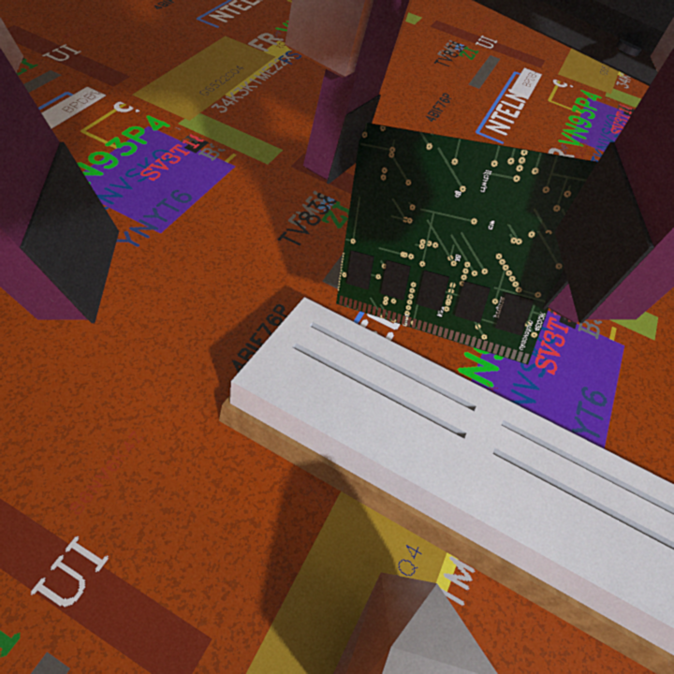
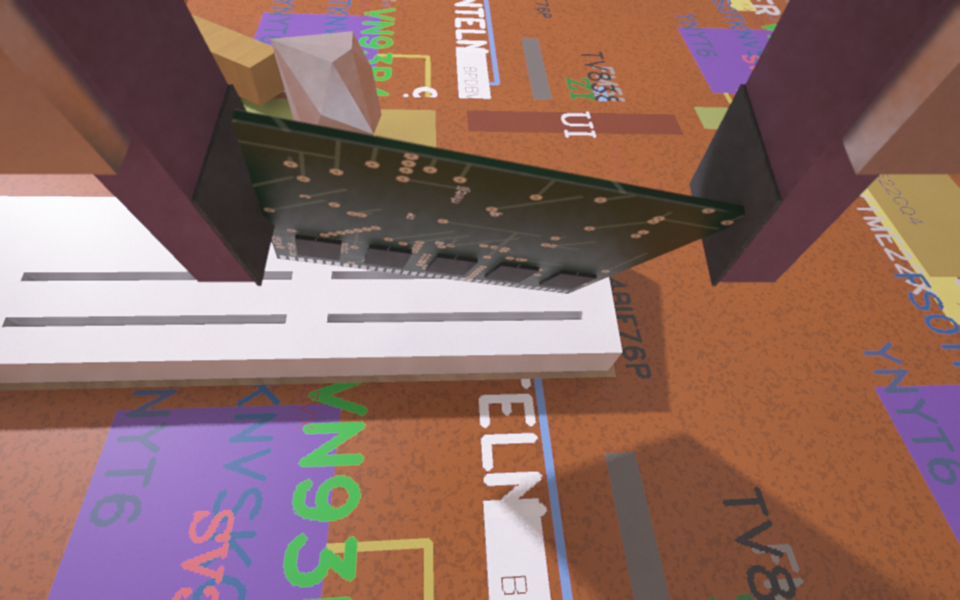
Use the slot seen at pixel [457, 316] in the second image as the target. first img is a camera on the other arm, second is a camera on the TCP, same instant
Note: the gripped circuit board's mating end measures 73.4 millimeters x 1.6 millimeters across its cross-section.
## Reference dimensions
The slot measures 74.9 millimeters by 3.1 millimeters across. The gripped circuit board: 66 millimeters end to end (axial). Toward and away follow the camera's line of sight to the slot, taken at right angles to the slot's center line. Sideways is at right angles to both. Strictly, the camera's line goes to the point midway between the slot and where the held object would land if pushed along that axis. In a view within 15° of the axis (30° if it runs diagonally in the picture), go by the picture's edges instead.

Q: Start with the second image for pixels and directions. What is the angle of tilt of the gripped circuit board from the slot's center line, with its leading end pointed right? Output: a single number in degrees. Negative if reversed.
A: -12

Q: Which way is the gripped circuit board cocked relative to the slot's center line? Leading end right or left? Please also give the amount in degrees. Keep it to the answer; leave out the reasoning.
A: left, 12°

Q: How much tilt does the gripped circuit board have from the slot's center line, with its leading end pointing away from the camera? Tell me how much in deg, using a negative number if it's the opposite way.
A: 18

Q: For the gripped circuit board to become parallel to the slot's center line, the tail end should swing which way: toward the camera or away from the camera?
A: away

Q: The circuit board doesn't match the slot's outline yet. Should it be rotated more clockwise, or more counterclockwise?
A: It should be rotated more counterclockwise.

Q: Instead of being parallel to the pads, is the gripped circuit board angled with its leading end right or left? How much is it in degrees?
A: left, 17°
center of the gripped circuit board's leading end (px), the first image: [425, 331]
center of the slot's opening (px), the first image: [390, 364]
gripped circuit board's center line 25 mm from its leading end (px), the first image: [441, 267]
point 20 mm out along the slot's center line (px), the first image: [405, 332]
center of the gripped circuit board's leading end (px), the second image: [433, 274]
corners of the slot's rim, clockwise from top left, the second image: [328, 313], [581, 310], [583, 320], [327, 323]
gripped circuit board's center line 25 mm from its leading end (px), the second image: [457, 248]
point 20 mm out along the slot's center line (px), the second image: [459, 283]
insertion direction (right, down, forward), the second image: [-0.07, 0.46, 0.88]
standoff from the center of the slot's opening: 24.9 mm
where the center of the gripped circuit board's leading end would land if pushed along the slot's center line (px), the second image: [434, 318]
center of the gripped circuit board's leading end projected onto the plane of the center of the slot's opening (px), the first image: [405, 371]

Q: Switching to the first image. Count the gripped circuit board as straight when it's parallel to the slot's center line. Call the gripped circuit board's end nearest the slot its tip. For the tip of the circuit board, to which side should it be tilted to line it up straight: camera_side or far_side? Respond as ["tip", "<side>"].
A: ["tip", "far_side"]
